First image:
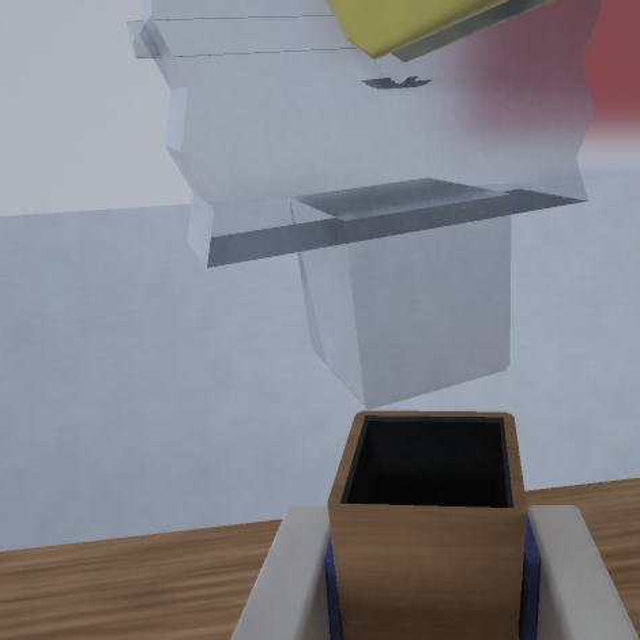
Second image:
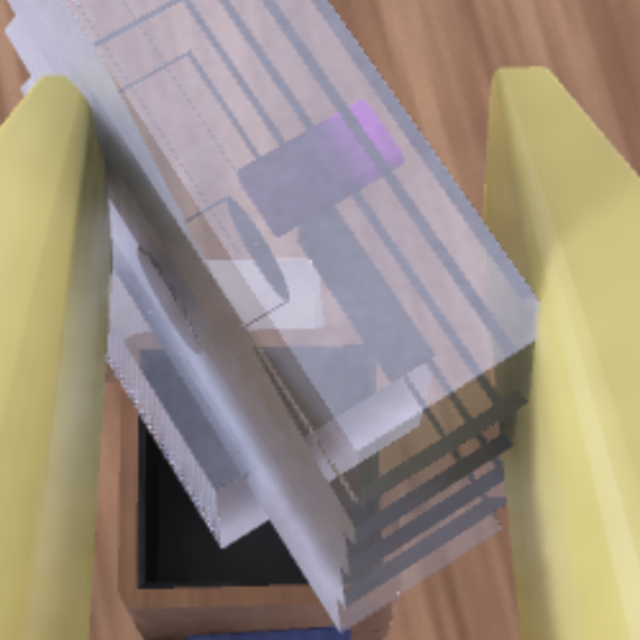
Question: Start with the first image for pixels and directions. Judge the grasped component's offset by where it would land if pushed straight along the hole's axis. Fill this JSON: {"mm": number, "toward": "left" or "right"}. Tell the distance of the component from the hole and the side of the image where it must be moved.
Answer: {"mm": 3.1, "toward": "right"}
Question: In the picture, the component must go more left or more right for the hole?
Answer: More right
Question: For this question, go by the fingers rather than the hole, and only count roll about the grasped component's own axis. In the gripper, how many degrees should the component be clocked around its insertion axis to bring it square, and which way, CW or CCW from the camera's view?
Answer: 31.0° CW
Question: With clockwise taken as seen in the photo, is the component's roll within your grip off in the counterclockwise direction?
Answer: Yes
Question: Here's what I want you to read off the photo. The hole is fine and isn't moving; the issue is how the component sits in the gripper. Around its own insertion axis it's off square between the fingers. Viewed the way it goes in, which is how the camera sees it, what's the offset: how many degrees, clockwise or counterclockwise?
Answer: 31.0 degrees counterclockwise
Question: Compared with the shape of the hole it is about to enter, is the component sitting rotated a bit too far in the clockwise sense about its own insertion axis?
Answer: No
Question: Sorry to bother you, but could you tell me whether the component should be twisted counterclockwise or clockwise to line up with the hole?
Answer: Clockwise
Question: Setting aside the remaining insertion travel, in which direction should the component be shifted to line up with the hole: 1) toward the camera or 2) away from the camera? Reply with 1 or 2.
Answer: 1
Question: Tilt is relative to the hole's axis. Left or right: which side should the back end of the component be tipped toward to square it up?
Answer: Right
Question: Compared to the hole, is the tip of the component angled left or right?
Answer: Right.
